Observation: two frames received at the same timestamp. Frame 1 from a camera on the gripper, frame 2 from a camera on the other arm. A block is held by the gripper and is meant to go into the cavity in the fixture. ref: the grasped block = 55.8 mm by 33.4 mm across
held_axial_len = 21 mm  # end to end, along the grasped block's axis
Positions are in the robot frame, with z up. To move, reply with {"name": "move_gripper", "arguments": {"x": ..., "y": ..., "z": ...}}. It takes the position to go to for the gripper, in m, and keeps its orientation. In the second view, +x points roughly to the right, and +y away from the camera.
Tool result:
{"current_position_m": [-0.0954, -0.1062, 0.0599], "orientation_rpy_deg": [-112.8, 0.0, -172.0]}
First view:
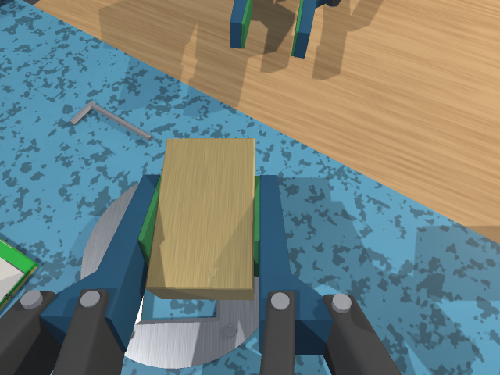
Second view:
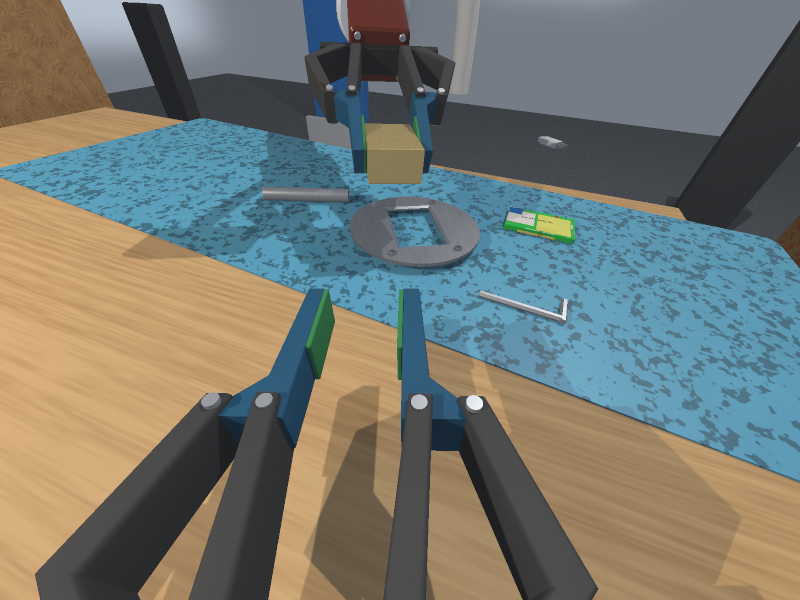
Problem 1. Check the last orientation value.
[-112.8, 0.0, -172.0]
